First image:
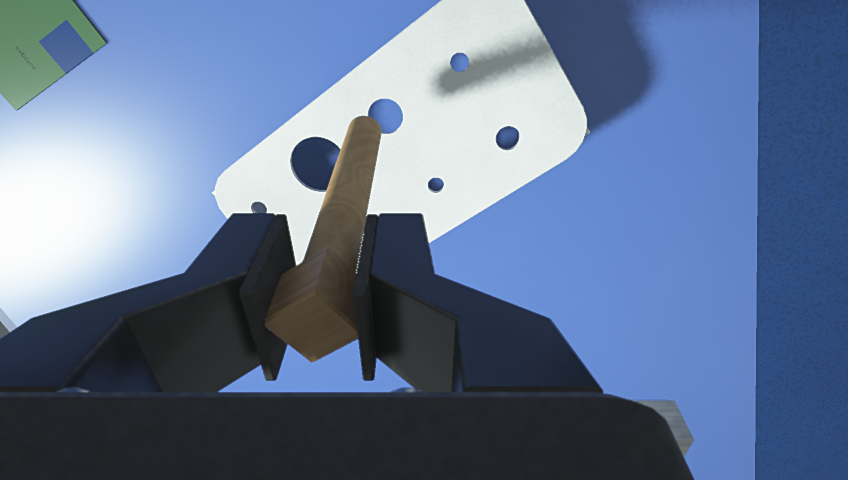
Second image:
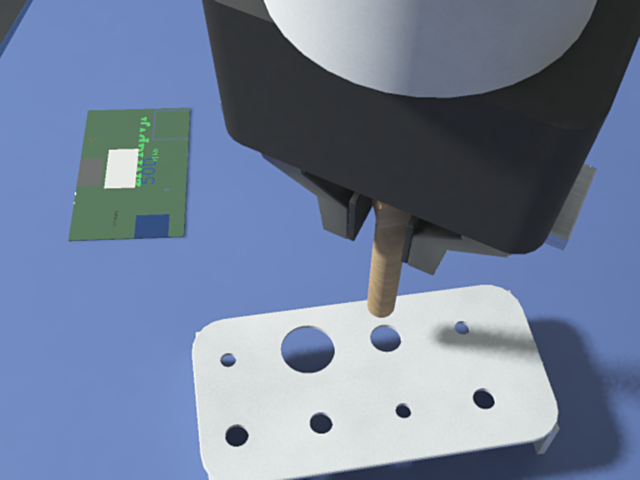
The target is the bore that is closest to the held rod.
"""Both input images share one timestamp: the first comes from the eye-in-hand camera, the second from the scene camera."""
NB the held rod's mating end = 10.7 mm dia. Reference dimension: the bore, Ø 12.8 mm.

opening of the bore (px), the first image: (385, 116)
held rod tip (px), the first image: (364, 131)
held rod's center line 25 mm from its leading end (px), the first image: (355, 167)
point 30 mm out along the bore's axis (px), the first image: (374, 139)
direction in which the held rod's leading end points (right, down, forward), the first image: [0.00, -0.58, 0.82]
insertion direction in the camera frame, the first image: [0.04, -0.46, 0.89]
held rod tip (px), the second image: (381, 305)
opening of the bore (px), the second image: (385, 338)
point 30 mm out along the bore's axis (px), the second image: (392, 298)
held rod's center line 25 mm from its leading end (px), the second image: (384, 276)
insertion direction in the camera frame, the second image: [-0.02, 0.59, 0.81]
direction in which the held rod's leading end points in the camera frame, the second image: [0.01, 0.47, 0.88]
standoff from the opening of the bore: 22.0 mm
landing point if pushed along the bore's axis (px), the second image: (376, 333)
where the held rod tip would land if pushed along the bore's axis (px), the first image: (373, 115)
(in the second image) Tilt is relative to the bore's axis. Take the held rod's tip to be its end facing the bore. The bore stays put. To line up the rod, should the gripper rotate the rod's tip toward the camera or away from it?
Rotate the tip 8° toward the camera.
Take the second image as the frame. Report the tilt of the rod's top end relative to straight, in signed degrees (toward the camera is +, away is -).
+8°
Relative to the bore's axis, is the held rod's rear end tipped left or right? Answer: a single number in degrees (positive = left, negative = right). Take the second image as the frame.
0
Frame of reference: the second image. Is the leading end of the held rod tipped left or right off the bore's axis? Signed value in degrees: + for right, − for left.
0
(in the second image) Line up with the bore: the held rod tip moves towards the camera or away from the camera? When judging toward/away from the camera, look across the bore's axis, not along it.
towards
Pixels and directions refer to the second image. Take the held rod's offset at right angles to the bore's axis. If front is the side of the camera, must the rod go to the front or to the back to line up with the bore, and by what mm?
To the front, 1.3 mm.
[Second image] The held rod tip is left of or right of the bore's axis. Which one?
left
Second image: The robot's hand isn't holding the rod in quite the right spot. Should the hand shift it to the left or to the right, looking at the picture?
It should shift it to the right.
